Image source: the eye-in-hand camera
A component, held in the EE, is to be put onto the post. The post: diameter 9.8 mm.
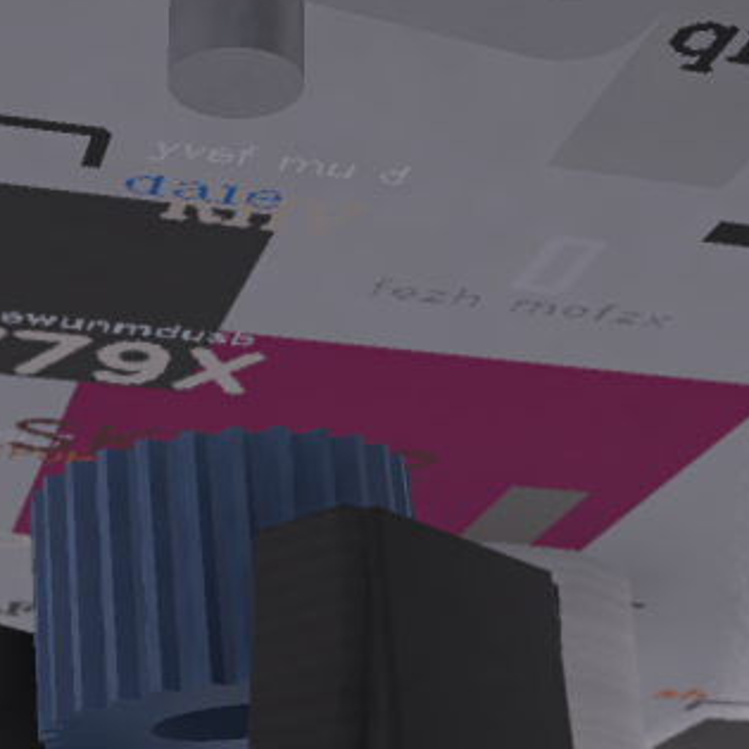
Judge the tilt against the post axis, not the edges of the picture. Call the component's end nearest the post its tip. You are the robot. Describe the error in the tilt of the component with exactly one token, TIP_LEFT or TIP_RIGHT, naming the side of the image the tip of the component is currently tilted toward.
TIP_LEFT

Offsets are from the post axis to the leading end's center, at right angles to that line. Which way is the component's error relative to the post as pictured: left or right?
Left

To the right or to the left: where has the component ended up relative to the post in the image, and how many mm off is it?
To the left, 1 mm

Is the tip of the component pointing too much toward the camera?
Yes

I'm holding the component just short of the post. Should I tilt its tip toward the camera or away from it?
Away from the camera.
